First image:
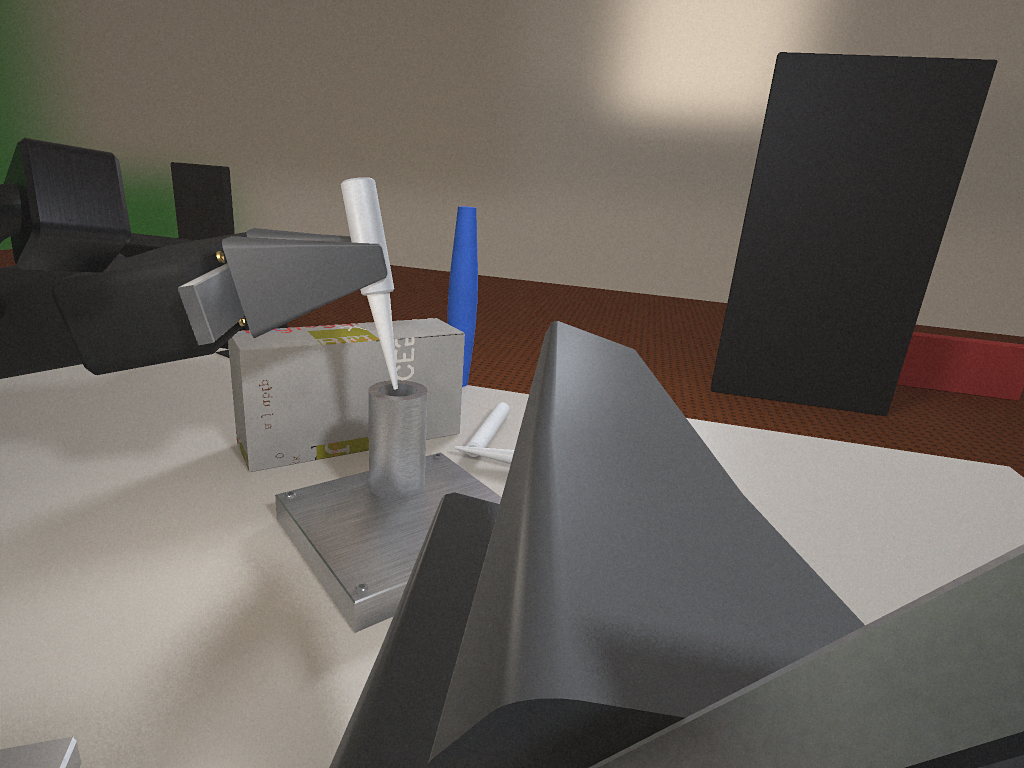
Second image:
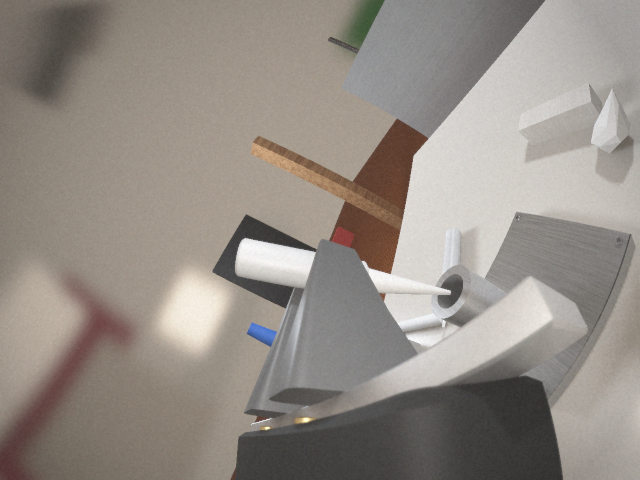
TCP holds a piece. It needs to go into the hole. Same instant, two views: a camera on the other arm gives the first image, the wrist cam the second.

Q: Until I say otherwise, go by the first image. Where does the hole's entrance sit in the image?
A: [398, 389]

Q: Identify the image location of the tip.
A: [395, 388]

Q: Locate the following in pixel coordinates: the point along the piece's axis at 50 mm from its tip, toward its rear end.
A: [376, 285]

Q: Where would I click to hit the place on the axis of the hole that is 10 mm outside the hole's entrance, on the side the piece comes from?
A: [398, 370]

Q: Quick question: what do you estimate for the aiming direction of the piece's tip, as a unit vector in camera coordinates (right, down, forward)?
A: [0.14, 0.97, 0.19]

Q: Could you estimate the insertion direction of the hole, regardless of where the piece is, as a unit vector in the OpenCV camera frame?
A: [-0.08, 0.94, 0.33]

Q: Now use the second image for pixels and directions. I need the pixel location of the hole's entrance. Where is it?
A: [449, 291]

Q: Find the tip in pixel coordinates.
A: [449, 292]

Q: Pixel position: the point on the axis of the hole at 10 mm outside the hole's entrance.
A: [435, 283]

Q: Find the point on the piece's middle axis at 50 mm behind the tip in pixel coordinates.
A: [354, 278]

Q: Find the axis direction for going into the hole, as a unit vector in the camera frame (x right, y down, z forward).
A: [0.89, 0.44, 0.11]

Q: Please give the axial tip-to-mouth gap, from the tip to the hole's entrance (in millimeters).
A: 0 mm

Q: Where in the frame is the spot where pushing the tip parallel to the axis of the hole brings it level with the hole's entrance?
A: [450, 293]

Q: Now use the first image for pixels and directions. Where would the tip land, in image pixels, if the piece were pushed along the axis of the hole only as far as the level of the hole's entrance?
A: [395, 389]

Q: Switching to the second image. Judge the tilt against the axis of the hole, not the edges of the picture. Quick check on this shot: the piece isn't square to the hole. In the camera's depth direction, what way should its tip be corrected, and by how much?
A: Toward the camera, 3°

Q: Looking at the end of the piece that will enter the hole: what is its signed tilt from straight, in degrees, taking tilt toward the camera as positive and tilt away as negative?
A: -3°

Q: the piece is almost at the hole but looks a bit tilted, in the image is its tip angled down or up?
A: its tip is angled up.

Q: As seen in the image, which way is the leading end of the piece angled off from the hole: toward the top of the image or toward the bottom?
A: top

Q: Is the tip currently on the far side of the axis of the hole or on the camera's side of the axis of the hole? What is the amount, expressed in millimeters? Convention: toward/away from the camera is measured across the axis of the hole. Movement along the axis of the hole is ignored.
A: Camera's side, 1 mm

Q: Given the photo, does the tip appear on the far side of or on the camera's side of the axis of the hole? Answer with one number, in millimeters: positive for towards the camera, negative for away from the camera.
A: 1
